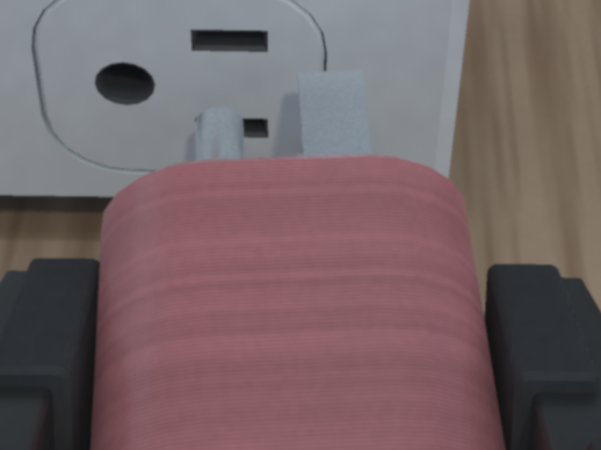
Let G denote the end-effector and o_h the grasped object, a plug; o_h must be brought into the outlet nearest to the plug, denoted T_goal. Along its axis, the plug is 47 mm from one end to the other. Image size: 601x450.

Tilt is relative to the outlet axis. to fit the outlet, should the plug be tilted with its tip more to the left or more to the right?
right

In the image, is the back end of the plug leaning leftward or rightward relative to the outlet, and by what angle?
Rightward, 4°

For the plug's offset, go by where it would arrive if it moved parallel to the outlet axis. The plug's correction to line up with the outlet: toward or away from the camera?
Away

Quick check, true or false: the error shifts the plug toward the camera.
True

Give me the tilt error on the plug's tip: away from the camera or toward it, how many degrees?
Toward the camera, 4°

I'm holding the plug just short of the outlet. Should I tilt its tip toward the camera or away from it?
Away from the camera.

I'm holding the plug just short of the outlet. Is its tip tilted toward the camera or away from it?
Toward the camera.

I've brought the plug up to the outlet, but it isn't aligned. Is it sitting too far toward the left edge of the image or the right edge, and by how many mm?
The right edge, 10 mm
